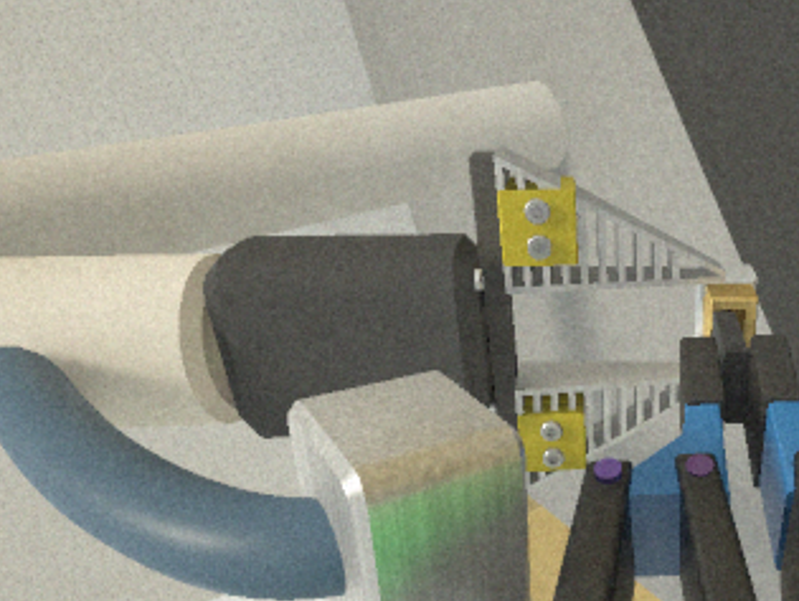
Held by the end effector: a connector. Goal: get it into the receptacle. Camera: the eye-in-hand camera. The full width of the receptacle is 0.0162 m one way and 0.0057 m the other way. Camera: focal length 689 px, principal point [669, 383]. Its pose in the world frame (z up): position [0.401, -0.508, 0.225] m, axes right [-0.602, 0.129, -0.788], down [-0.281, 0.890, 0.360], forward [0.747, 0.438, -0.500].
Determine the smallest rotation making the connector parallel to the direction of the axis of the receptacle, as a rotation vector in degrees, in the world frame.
[0, 0, 0]

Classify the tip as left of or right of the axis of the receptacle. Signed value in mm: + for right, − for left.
-2.4

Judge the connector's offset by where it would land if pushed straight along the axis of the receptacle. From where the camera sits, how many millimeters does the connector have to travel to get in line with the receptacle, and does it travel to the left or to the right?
2.4 mm, to the right

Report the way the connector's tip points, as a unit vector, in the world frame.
[0.82, 0.00, -0.57]

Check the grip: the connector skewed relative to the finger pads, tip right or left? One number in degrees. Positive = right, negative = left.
-1
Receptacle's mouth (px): [732, 340]
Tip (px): [721, 340]
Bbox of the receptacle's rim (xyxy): [718, 309, 745, 370]
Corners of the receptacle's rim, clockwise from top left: [722, 309], [745, 309], [741, 370], [718, 370]
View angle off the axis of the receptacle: 24°
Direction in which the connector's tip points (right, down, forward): [-0.04, -0.44, 0.90]
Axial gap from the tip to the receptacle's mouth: 0.2 mm
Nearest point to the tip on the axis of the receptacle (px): [732, 341]
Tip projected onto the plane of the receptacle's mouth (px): [721, 340]
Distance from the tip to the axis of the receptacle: 2.6 mm
